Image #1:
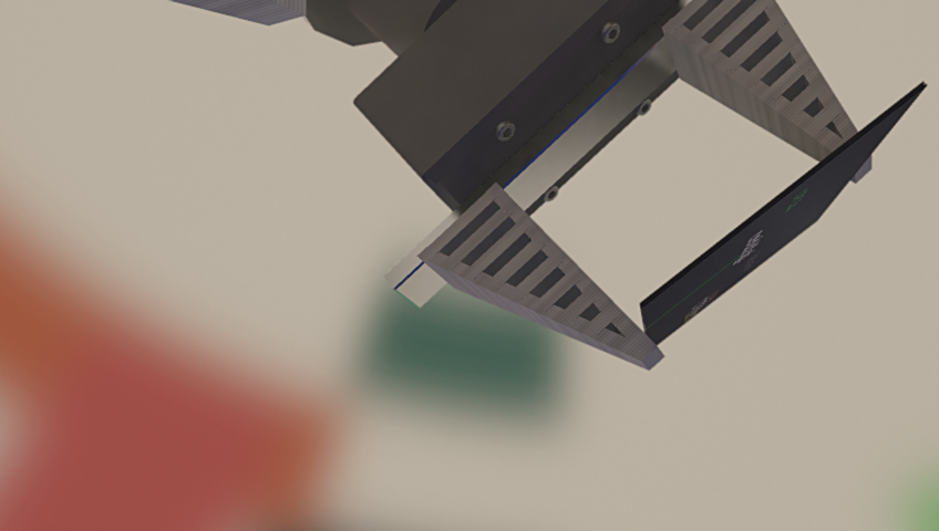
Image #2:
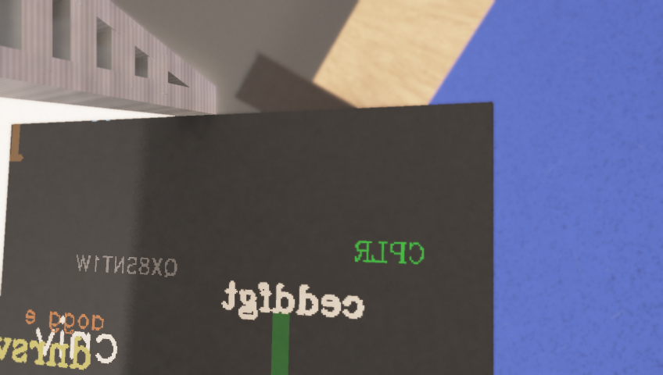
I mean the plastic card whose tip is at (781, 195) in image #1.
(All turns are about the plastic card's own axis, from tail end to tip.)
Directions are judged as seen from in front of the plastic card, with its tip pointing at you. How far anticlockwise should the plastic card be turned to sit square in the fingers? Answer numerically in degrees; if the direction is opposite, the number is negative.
+4

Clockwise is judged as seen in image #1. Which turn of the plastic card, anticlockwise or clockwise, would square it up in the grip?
Anticlockwise

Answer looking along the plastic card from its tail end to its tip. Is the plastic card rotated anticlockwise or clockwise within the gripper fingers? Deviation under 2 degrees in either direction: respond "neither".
Anticlockwise

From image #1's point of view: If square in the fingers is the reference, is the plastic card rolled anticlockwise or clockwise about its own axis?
Clockwise
